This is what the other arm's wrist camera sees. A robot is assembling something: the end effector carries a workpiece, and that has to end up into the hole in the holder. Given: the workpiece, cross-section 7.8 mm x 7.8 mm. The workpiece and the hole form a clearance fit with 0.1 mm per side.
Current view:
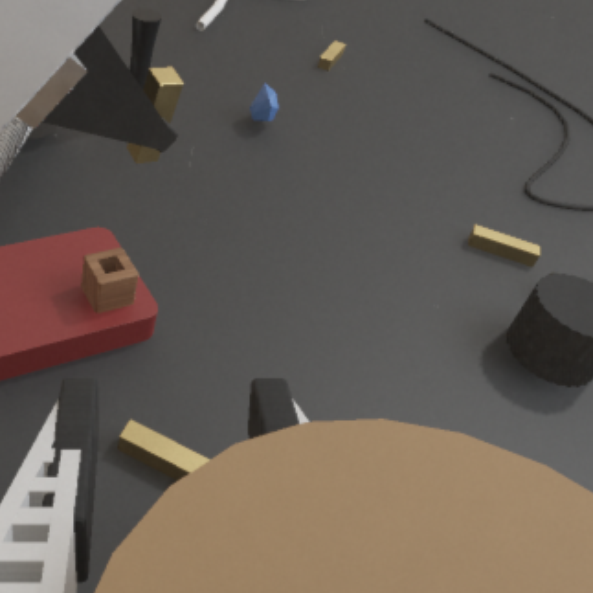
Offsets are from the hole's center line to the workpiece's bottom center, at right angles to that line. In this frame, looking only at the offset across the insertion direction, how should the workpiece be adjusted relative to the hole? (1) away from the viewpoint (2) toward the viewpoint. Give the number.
1

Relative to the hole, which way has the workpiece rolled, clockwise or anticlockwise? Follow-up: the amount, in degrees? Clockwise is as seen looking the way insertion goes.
Can't tell exactly from this view: probably between 17 degrees clockwise and 14 degrees anticlockwise. I'd look again from closer, or from another side.

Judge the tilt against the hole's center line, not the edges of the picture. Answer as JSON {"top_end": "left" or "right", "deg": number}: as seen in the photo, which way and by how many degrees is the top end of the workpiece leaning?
{"top_end": "right", "deg": 7}

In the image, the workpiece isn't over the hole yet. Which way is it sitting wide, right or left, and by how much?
Right, 5 mm

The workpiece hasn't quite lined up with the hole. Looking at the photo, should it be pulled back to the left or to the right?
It should be pulled back to the left.

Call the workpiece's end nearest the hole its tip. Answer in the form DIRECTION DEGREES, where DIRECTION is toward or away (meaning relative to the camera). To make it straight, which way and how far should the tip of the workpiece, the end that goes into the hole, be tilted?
toward 6

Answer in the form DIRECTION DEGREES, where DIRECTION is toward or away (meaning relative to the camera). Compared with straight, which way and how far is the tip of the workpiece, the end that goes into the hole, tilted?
away 6

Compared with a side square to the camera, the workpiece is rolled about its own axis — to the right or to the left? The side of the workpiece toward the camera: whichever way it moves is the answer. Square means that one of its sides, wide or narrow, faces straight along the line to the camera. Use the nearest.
Right

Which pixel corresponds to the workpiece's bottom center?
x=142, y=154

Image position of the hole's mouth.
x=111, y=264

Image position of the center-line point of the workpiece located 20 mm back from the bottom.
x=157, y=105

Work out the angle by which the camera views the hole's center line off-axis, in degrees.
47

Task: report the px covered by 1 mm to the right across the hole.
2.6

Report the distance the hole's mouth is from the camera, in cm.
28.5 cm

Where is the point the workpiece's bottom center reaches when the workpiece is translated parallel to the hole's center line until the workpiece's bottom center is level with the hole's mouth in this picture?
x=123, y=282
